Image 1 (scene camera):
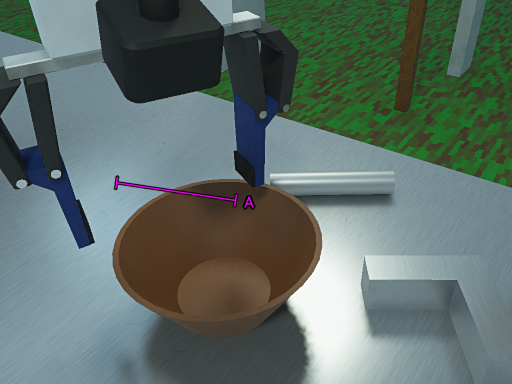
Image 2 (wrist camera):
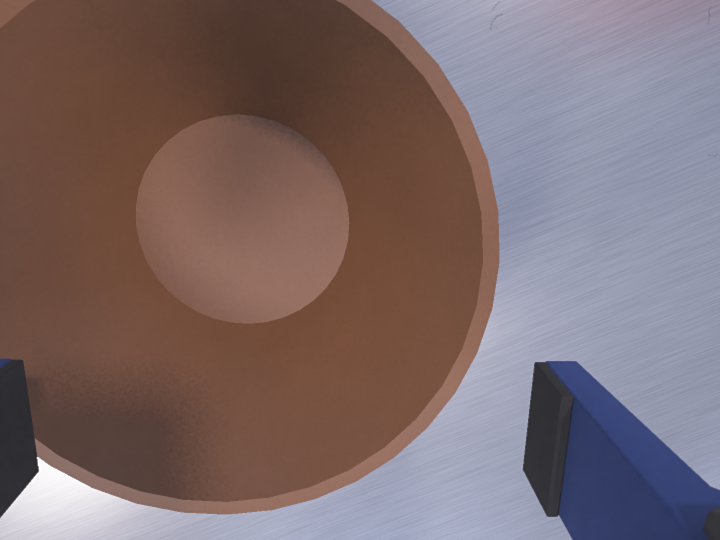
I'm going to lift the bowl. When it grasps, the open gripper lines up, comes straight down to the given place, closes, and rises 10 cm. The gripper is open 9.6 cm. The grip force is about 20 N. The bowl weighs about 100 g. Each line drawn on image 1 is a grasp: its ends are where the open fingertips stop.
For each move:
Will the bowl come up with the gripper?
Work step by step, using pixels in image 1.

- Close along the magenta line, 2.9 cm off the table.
Open fingertips: (116, 182) and (235, 200)
Way in: a finger hits the bowl at (231, 182).
Answer: No.
